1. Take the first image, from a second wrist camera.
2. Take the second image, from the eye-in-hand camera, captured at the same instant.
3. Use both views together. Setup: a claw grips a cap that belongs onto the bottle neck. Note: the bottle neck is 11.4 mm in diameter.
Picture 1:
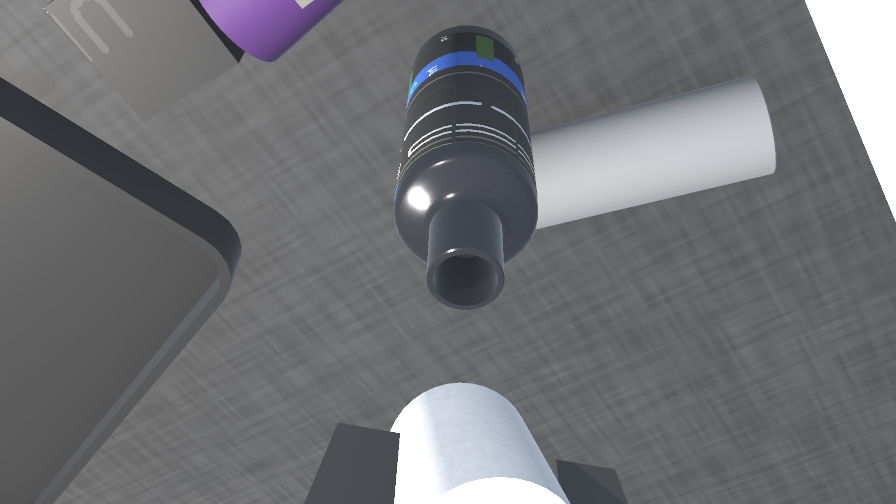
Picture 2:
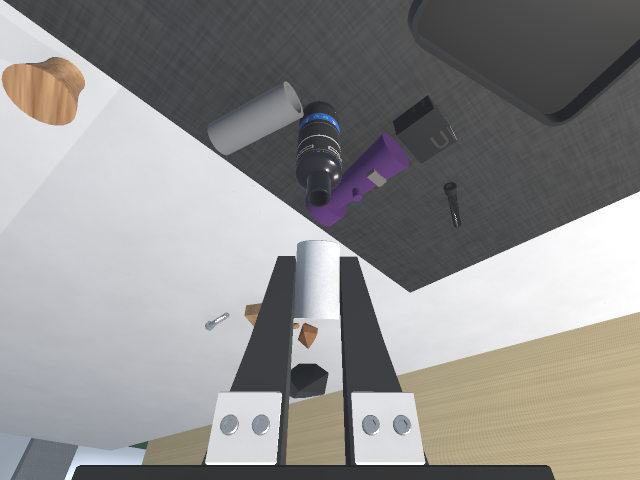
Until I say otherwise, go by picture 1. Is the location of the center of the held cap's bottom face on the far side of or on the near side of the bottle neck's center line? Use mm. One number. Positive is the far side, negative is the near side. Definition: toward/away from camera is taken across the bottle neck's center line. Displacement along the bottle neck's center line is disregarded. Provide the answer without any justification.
2.5
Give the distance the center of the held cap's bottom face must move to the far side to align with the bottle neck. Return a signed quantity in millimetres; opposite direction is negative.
-2.5
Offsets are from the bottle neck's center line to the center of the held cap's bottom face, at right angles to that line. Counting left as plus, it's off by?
0.7 mm
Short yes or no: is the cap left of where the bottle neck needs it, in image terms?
Yes
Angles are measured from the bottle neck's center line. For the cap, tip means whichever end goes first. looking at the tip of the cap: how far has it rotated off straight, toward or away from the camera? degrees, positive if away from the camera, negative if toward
+27°
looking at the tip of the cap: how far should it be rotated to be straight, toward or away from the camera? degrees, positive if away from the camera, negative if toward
-27°
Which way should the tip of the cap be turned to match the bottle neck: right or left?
Right
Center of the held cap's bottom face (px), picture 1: [458, 451]
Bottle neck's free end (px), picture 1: [465, 280]
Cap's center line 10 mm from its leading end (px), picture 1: [468, 485]
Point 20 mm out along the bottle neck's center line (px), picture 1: [464, 374]
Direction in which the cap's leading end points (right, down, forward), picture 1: [-0.10, -0.14, 0.98]
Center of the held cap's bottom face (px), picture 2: [318, 245]
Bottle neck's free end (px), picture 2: [318, 198]
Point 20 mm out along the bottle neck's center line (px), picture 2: [318, 229]
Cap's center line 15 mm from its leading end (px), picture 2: [317, 282]
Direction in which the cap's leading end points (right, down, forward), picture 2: [0.03, -0.97, 0.25]
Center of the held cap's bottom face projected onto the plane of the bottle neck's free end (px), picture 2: [318, 194]
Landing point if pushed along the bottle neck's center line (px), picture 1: [460, 294]
